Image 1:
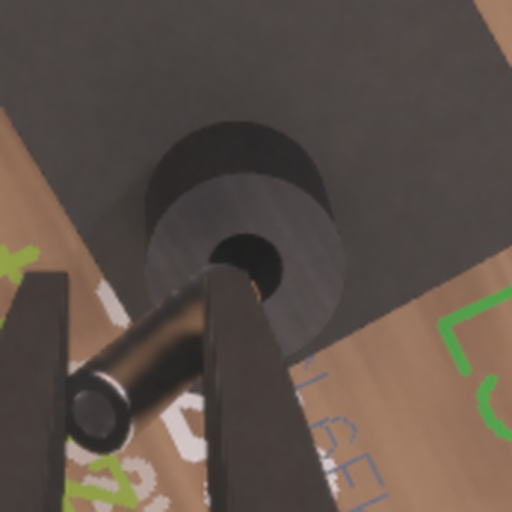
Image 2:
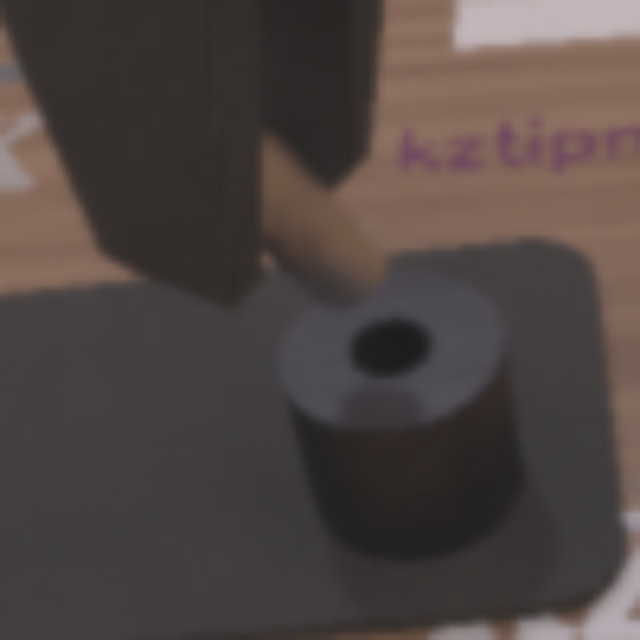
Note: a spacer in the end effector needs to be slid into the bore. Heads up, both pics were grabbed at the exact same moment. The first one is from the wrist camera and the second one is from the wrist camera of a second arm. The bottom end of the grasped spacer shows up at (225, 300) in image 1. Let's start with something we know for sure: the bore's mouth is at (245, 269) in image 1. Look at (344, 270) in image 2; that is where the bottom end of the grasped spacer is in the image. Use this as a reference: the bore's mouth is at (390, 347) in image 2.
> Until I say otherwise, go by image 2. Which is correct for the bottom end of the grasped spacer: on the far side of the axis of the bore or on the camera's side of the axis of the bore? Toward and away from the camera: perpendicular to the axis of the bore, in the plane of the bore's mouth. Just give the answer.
camera's side
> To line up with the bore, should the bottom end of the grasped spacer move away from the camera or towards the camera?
away
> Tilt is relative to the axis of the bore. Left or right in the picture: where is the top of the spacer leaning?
Left
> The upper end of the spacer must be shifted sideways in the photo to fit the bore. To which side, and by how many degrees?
Right, 16°
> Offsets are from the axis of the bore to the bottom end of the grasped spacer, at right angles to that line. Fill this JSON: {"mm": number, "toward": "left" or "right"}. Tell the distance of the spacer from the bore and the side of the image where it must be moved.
{"mm": 2.2, "toward": "right"}
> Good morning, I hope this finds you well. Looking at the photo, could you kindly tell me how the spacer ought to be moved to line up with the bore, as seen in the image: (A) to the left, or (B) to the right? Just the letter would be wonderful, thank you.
B
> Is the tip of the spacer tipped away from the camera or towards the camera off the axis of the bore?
away
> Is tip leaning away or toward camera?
away
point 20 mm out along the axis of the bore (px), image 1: (260, 365)
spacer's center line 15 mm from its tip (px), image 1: (144, 370)
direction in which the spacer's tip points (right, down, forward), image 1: [0.46, -0.12, 0.88]
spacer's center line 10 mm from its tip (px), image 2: (292, 216)
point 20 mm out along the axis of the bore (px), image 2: (350, 146)
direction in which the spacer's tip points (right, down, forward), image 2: [0.27, 0.41, 0.87]
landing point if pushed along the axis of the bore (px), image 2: (364, 362)
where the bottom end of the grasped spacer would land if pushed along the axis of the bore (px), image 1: (220, 258)
